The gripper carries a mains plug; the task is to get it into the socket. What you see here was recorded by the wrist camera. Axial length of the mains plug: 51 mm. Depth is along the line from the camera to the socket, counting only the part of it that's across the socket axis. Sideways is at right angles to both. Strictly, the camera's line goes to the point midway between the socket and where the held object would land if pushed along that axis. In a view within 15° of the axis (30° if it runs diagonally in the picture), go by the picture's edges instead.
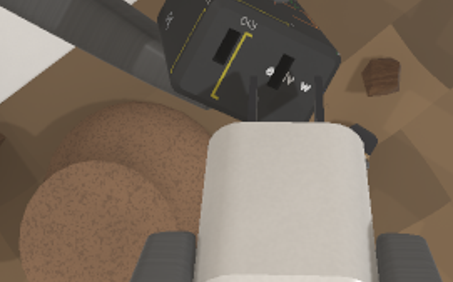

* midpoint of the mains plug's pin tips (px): [285, 86]
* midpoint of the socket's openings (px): [253, 59]
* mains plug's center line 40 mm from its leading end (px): [286, 257]
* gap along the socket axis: 4 mm
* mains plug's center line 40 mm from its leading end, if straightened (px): [342, 186]
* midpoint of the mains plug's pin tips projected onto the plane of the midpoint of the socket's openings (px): [281, 78]
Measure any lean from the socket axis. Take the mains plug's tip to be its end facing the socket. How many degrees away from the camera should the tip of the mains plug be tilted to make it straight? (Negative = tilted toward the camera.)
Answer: 12°
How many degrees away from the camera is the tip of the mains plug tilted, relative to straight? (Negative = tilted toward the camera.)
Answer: -12°
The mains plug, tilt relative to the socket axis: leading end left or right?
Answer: right
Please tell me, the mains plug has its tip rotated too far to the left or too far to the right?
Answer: Too far to the right.
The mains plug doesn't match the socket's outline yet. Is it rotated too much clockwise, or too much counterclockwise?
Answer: It's rotated too much counterclockwise.
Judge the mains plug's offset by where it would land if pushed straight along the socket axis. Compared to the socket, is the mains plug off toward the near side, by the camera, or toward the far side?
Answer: Toward the far side, 7 mm.
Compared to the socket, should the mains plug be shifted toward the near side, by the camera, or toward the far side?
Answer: Toward the near side, 7 mm.
